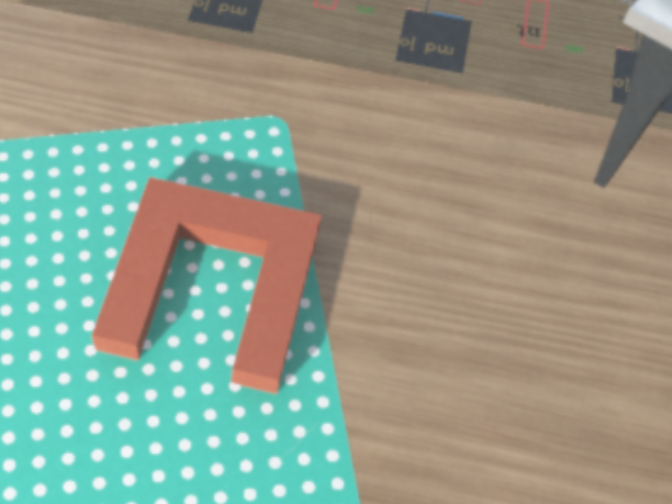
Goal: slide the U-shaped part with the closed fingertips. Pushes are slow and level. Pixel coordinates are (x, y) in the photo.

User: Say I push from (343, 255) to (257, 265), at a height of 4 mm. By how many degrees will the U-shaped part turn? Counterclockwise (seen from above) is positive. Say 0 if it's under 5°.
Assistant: 0
